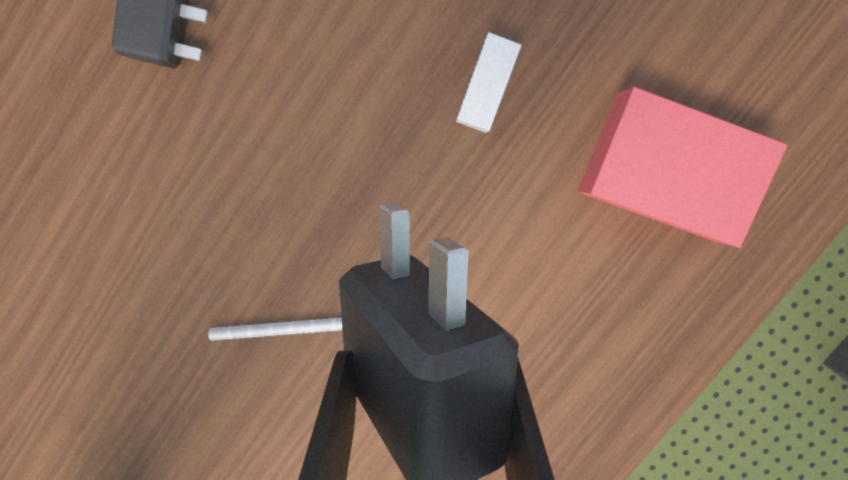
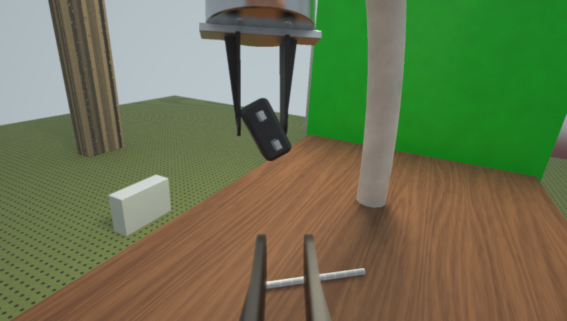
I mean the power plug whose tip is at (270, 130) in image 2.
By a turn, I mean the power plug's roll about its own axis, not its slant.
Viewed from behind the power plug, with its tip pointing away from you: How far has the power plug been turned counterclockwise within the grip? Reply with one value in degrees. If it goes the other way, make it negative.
-28.6
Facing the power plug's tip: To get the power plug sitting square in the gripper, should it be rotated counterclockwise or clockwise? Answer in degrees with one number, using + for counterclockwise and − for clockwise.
-28.6
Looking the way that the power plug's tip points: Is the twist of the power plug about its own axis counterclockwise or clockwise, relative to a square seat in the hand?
clockwise
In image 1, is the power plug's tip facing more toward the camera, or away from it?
toward
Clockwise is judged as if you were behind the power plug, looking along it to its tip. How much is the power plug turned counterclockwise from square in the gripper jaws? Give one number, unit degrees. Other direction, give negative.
-28.6
